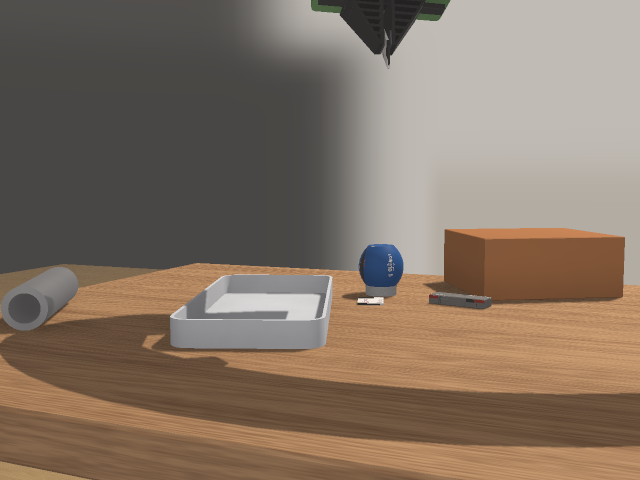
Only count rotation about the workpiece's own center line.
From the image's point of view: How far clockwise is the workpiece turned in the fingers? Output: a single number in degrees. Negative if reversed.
-10
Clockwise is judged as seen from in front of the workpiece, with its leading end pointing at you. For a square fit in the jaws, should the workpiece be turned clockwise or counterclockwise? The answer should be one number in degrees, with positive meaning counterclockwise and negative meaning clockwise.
-10
